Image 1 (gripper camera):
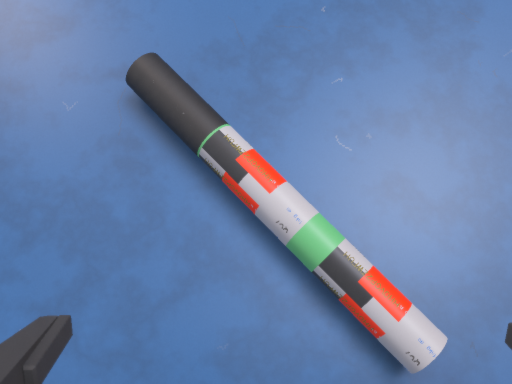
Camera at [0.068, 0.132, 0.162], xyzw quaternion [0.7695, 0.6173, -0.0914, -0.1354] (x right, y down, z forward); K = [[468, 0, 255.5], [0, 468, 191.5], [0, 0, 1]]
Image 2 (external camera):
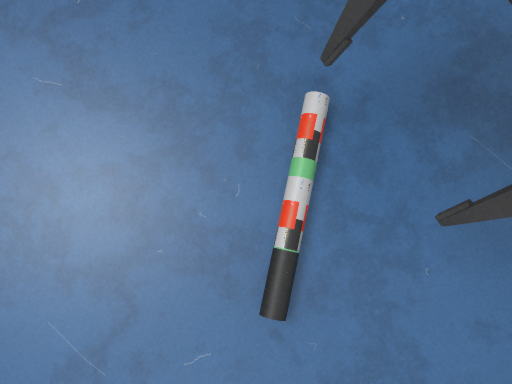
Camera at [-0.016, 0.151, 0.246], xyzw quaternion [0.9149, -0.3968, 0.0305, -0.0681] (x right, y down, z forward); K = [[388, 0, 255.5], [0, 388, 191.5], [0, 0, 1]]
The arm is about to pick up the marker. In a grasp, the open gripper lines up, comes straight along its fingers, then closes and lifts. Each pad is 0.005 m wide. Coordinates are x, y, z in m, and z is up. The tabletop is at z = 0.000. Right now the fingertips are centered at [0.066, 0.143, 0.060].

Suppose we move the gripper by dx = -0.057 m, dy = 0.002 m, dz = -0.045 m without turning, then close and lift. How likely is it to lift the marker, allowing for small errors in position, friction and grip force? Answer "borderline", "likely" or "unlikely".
unlikely

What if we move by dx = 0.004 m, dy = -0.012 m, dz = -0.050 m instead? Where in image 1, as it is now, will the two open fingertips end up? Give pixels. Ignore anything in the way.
[91, 353] and [387, 358]
